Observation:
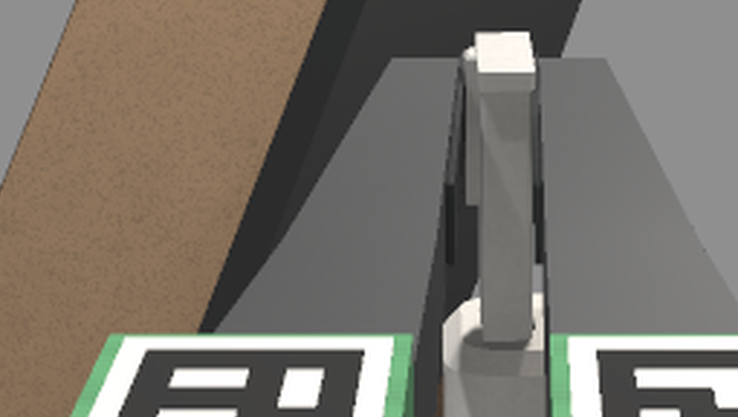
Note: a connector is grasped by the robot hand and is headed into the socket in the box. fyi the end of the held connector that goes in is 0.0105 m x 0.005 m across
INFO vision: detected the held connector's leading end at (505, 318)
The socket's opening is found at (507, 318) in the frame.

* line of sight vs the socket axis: 77°
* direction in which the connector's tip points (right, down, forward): [0.00, 0.98, 0.19]

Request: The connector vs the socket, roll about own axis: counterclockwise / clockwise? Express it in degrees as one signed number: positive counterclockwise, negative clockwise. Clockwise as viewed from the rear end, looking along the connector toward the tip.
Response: 0

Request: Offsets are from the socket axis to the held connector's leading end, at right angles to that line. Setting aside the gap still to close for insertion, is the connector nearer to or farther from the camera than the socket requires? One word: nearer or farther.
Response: nearer

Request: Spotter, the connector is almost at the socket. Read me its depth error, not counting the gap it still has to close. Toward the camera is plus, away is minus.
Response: +6.1 mm
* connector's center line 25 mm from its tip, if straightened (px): (499, 74)
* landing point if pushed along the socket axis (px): (505, 332)
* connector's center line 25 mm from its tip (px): (504, 88)
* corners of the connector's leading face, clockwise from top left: (479, 295), (526, 294), (532, 343), (482, 344)

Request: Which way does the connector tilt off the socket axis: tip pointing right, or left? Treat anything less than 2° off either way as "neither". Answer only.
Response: neither

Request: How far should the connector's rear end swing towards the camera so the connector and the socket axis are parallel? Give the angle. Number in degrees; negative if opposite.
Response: -14
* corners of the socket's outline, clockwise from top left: (479, 307), (530, 305), (536, 330), (481, 332)
